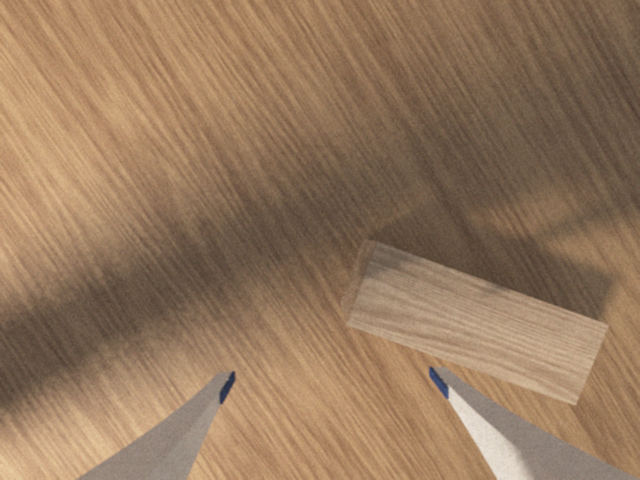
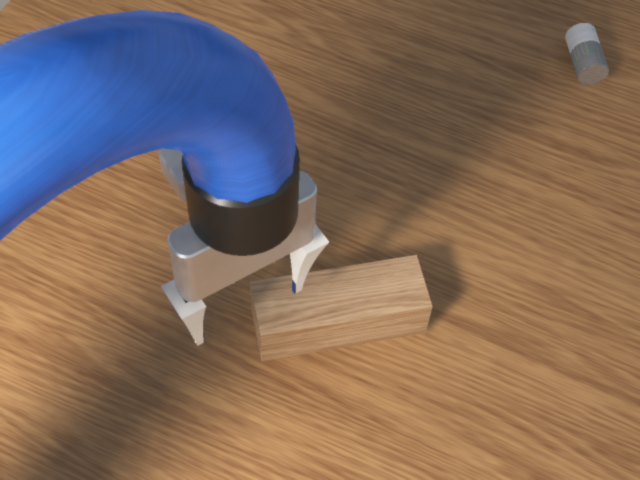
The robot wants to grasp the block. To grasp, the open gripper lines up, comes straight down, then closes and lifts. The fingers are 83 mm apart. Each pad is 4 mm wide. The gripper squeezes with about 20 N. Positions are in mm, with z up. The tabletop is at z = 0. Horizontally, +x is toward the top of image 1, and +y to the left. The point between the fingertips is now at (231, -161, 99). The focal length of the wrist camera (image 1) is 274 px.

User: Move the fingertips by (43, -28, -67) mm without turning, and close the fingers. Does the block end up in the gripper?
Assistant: No

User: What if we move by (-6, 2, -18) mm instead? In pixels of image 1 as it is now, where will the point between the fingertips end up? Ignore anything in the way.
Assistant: (326, 366)

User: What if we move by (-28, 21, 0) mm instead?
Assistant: (283, 435)

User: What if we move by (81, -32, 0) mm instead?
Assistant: (410, 182)

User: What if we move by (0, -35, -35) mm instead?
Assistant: (392, 339)

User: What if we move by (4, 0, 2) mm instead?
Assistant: (332, 368)

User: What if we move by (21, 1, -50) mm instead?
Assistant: (326, 295)

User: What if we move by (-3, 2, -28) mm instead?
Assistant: (325, 351)

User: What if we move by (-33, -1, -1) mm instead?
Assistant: (334, 444)
